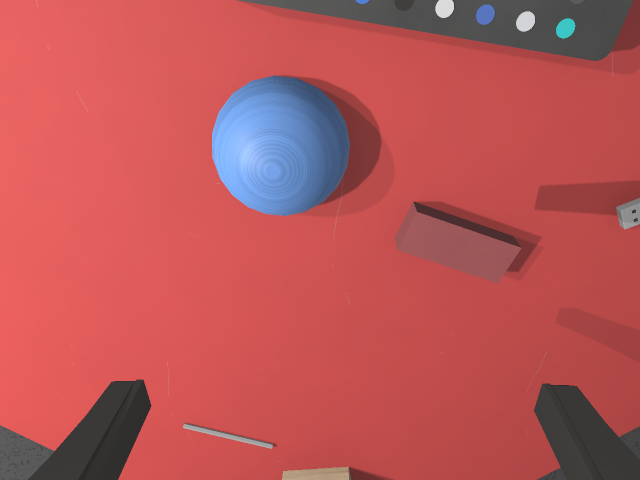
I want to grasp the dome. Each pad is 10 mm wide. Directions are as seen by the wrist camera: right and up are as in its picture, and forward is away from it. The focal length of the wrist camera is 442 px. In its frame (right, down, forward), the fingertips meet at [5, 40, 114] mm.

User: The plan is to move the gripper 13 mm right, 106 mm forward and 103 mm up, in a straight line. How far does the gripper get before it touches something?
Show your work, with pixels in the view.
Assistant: Path of the gripper's tip: [339, 394] to [356, 112]
Height above the table: 130 mm to -13 mm
After 105 mm, a finger hits the dome at [236, 169].
Answer: About 105 mm
